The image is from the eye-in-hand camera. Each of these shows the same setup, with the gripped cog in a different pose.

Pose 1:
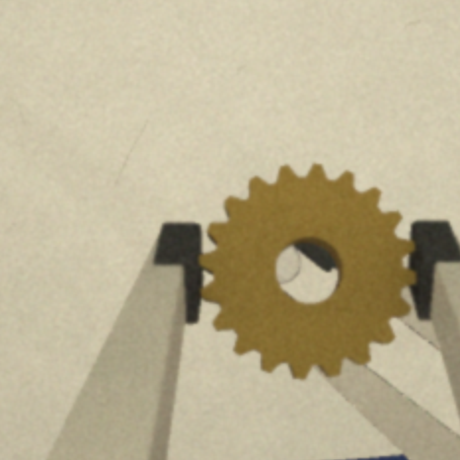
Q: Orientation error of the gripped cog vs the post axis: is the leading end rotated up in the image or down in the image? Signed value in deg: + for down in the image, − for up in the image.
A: 8
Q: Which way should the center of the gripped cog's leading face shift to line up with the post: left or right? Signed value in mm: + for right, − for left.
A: -4.6
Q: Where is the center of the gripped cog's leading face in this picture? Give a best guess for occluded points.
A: (305, 274)
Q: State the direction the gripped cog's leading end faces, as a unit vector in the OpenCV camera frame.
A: [-0.06, 0.32, 0.94]

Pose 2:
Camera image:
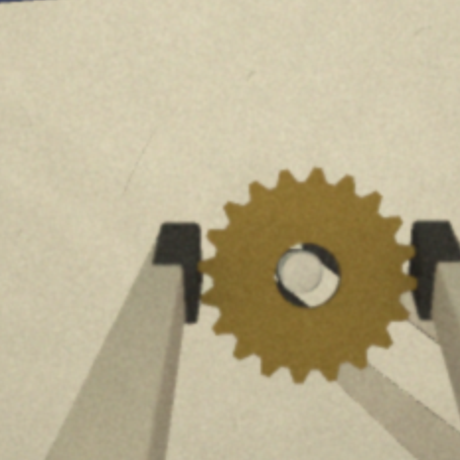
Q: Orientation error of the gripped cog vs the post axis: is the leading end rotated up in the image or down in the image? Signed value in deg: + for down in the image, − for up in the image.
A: 0
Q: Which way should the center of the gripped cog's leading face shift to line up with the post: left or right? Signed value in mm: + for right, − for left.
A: 0.0
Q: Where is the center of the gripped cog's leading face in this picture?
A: (306, 275)
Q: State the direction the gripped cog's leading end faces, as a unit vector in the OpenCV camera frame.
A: [0.00, 0.19, 0.98]

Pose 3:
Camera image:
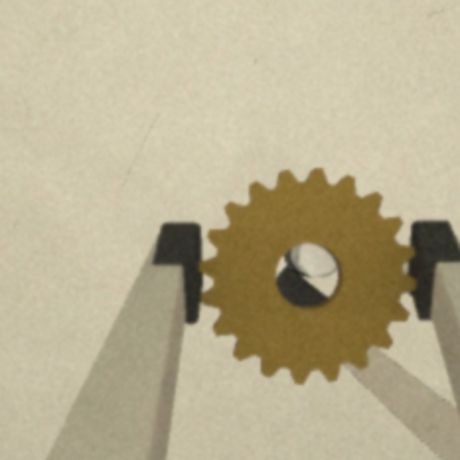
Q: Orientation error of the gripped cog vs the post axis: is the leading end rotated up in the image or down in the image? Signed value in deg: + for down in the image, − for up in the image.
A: -1
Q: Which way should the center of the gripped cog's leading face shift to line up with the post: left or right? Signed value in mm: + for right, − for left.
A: 3.4
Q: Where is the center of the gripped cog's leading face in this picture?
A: (305, 275)
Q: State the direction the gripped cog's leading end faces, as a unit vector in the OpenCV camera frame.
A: [-0.05, 0.18, 0.98]

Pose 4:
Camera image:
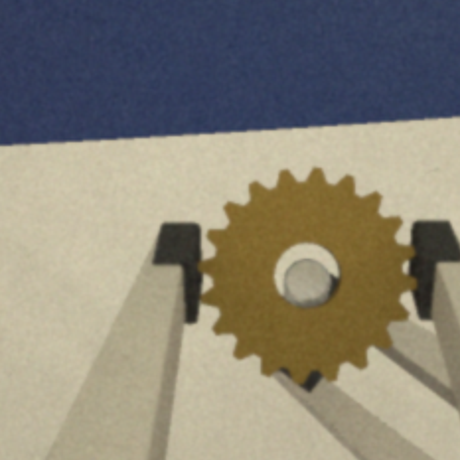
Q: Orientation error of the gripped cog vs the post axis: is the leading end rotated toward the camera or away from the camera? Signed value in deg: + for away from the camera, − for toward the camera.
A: 18
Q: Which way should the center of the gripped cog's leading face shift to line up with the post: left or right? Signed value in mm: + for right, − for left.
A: 0.2
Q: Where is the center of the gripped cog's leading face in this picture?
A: (306, 275)
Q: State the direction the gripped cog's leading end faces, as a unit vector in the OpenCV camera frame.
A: [0.00, 0.19, 0.98]

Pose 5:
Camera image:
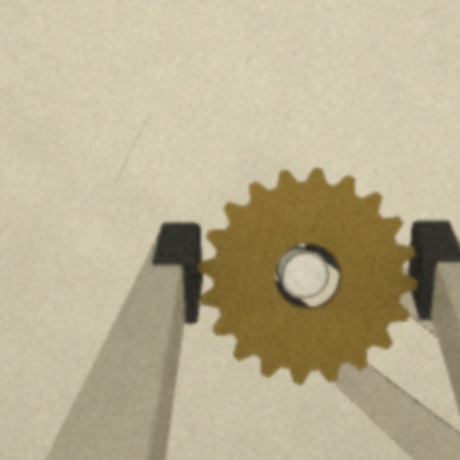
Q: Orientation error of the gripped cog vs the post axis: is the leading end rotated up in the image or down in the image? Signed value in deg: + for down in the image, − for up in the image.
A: 0
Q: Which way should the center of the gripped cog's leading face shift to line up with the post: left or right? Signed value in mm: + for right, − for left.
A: 0.0
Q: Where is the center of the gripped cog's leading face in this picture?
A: (306, 275)
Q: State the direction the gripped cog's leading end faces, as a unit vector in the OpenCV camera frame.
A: [-0.01, 0.18, 0.98]

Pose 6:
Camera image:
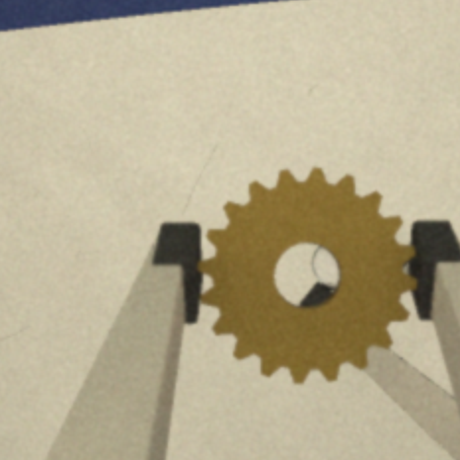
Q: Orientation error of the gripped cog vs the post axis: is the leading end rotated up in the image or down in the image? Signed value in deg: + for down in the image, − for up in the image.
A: -3
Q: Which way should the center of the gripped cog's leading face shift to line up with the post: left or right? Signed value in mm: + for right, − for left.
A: 5.1
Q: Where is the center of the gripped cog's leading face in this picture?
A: (306, 275)
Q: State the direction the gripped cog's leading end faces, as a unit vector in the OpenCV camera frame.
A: [0.00, 0.19, 0.98]

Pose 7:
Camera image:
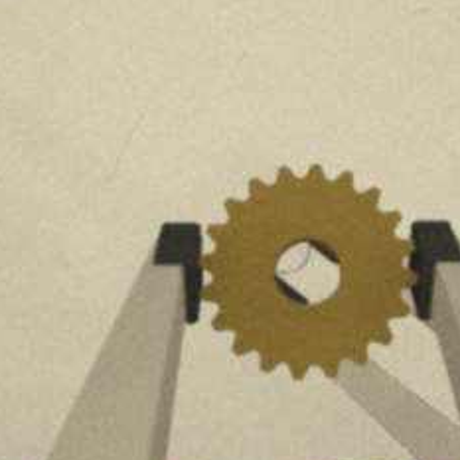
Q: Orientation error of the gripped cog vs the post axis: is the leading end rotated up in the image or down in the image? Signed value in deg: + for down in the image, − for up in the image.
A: 6
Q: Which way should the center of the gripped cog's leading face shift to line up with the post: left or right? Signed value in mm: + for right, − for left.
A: -3.9
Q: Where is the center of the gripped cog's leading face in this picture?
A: (307, 274)
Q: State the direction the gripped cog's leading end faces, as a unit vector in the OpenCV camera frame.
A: [0.05, 0.30, 0.95]

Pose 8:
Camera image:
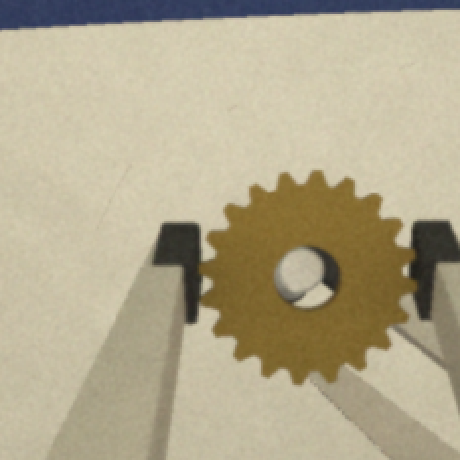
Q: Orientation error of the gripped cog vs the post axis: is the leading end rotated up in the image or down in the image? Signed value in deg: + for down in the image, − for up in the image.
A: -9
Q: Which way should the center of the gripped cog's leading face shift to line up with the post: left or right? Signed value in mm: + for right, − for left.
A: -0.1
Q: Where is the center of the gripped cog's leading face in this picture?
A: (306, 275)
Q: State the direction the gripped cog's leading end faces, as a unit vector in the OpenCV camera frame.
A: [0.00, 0.13, 0.99]
